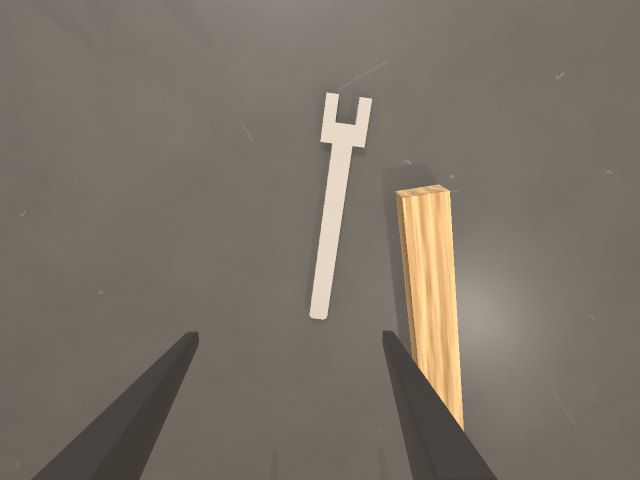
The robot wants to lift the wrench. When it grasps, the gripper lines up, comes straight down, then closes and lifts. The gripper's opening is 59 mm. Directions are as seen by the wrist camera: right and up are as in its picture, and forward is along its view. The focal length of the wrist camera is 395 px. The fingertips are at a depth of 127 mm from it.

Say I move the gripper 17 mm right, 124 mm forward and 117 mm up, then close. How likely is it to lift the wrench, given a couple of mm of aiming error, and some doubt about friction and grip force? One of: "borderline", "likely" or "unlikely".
likely

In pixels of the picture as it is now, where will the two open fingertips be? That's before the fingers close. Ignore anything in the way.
(284, 105) and (377, 105)
